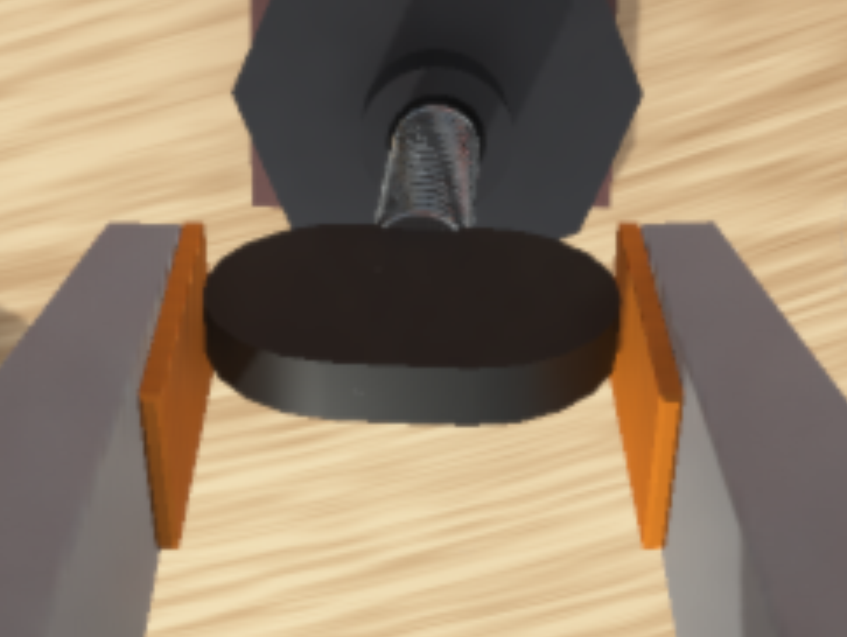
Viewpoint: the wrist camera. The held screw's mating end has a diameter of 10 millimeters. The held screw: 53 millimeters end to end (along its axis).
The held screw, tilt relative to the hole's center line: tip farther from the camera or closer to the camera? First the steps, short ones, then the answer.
If it were straight, the held screw would be seen about 16° from end-on
It's seen about 24° from end-on
Its tail end leans 24 - 16 = 8° farther from the camera, so its tip points closer to the camera
=> Closer
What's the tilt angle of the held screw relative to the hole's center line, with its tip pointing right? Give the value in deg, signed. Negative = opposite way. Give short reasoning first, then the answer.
Tip at (435, 143)
50 mm back along its center line: (402, 376)
If it were straight, that would be at (445, 305)
The difference has a component of 47.8 px left
At about 12.13 px/mm, that's 47.8 / 12.13 = 3.9 mm
Its tail end leans asin(3.9 / 50) = 4° that way, so its tip points right
=> 4
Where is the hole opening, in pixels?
(436, 141)
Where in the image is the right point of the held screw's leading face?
(477, 141)
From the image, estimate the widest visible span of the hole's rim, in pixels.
93
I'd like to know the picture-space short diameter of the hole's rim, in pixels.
88
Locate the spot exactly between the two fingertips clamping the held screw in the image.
(411, 297)
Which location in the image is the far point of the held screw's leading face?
(438, 180)
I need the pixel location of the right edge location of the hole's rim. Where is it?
(483, 138)
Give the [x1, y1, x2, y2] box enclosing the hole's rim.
[390, 97, 482, 185]
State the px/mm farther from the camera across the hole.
8.3
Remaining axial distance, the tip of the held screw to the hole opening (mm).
0.8 mm
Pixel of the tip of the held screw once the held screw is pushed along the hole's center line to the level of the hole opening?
(435, 141)
